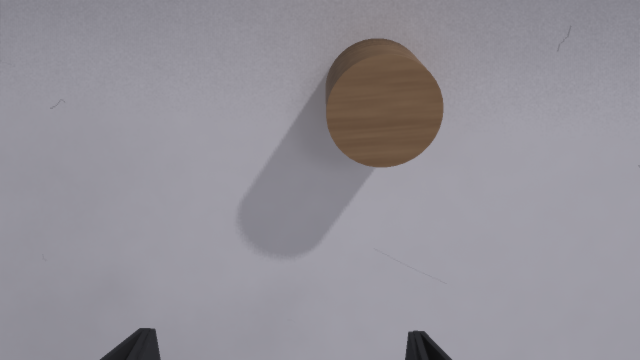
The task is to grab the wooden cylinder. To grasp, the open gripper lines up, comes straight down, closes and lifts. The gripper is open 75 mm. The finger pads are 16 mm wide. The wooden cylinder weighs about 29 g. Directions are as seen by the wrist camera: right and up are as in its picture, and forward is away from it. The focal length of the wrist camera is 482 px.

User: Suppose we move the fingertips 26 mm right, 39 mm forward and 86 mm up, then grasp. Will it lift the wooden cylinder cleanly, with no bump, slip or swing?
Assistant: Yes.

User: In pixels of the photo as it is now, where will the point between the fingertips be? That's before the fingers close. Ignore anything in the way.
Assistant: (356, 89)

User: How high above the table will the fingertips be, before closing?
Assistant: 20 mm
